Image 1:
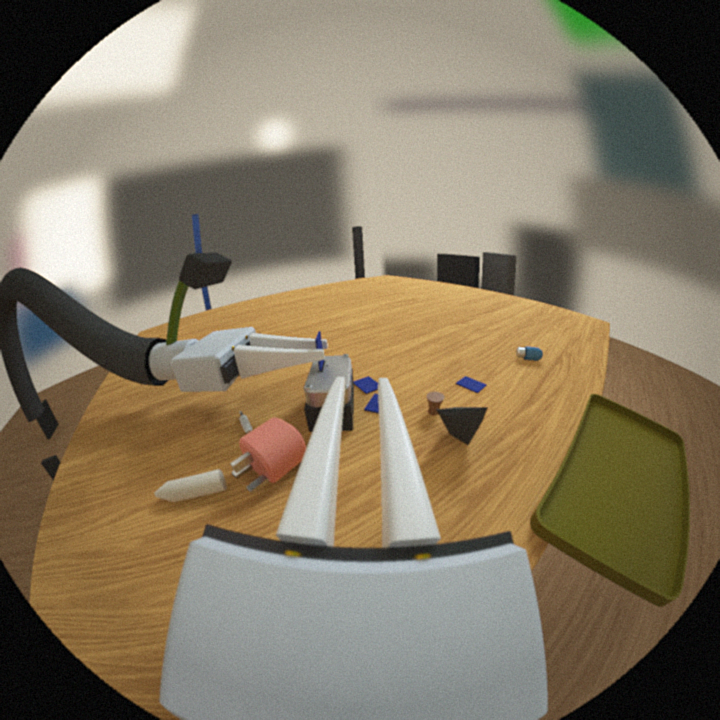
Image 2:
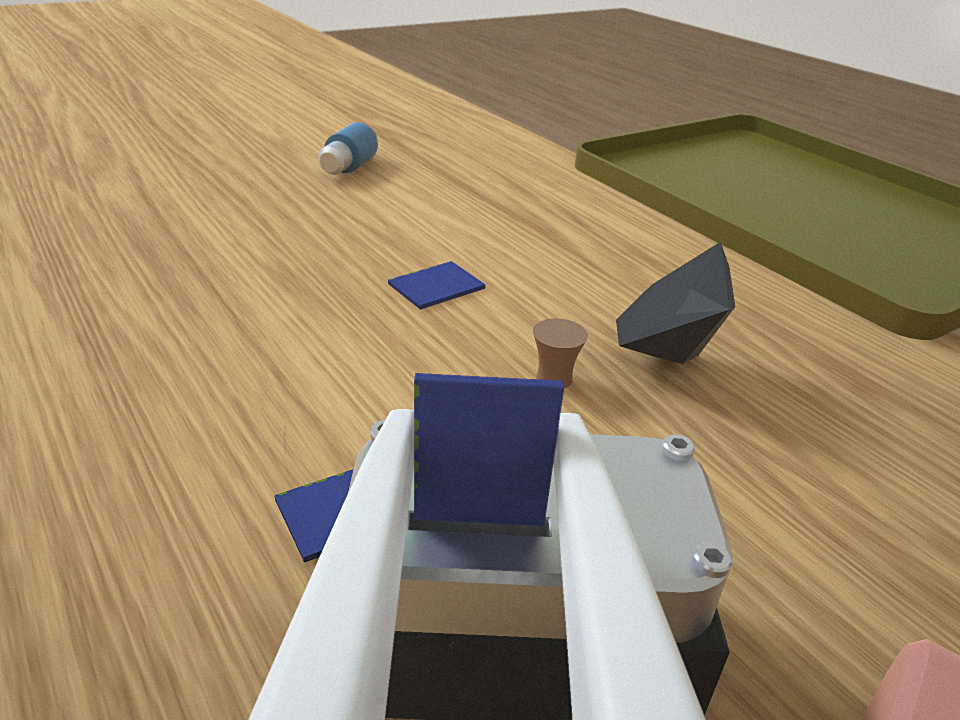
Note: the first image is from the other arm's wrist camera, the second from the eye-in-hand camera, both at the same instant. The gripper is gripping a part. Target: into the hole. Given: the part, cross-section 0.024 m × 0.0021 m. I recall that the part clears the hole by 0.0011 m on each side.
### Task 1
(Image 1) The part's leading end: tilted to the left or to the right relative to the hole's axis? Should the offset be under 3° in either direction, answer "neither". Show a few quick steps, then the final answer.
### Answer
Leading end at [321, 365]
30 mm back along its center line: [318, 337]
If it were straight, that would be at [318, 337]
The difference has a component of 0.0 px to the left
At about 1.04 px/mm, that's 0.0 / 1.04 = 0.0 mm
Its rear end leans asin(0.0 / 30) = 0° that way
Answer: neither
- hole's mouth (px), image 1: [321, 366]
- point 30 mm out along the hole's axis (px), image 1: [318, 338]
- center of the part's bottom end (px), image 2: [479, 519]
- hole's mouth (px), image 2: [479, 523]
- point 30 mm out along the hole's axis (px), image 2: [488, 395]
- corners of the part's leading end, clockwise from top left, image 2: [414, 511], [543, 518], [544, 526], [413, 520]
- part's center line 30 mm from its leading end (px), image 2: [488, 389]
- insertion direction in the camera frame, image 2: [-0.05, 0.82, 0.57]
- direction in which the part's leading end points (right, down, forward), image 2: [-0.05, 0.82, 0.57]
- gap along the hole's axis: 1.1 mm
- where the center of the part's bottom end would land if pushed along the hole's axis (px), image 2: [478, 523]
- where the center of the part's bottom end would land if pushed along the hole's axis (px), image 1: [321, 366]
